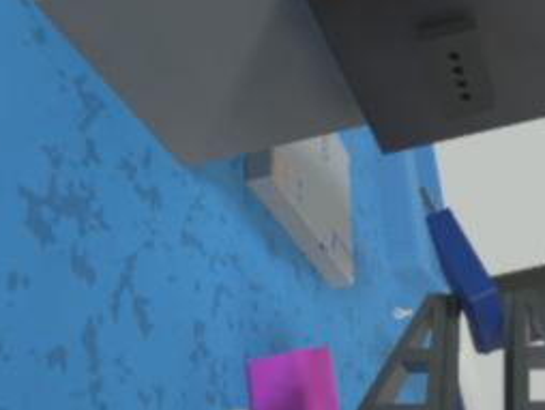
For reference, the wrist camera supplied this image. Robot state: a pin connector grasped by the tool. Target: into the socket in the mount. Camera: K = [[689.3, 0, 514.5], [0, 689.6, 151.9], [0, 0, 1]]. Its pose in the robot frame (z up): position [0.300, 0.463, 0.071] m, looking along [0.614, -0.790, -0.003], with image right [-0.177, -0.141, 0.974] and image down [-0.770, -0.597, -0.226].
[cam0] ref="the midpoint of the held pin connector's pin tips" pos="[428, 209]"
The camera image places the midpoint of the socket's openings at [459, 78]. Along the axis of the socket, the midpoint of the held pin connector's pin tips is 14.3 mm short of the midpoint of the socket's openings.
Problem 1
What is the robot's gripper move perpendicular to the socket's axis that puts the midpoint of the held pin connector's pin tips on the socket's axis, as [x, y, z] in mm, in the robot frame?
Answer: [0.0, 17.2, 11.4]
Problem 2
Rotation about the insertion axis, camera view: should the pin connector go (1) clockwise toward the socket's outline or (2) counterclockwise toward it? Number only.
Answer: 2
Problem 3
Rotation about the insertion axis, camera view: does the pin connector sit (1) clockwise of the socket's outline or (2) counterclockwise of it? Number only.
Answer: 1
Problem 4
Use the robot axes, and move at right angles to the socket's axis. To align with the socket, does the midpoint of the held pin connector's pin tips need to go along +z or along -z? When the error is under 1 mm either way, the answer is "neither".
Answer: +z
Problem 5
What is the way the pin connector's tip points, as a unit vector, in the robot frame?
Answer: [0.94, -0.17, -0.29]
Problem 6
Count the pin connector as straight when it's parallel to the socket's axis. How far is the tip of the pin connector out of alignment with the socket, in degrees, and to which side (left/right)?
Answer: 15.5 degrees, left
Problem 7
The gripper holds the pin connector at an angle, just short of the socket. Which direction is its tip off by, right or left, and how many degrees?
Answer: Left, 15.5 degrees
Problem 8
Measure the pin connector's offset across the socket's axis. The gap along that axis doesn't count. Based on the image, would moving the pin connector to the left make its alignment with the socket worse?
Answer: Yes
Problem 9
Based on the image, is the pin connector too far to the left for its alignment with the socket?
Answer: Yes
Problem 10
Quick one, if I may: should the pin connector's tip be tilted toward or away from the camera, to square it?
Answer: Toward
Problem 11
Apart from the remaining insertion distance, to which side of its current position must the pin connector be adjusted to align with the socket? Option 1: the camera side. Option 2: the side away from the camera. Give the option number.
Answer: 1
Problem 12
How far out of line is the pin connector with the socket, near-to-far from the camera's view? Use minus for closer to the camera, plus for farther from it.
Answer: +18.5 mm
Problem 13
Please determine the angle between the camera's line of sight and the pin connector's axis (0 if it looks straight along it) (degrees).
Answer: 44.5
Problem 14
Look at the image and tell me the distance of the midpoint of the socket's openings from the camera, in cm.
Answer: 12.4 cm
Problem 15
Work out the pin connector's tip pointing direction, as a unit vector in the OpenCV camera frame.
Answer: [-0.43, -0.56, 0.71]
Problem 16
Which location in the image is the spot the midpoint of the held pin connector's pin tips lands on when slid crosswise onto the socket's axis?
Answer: [470, 138]
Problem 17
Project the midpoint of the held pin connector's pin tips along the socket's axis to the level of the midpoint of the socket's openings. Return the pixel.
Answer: [421, 150]
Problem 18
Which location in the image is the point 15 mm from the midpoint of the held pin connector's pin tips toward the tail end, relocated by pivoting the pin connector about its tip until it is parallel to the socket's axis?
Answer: [436, 281]
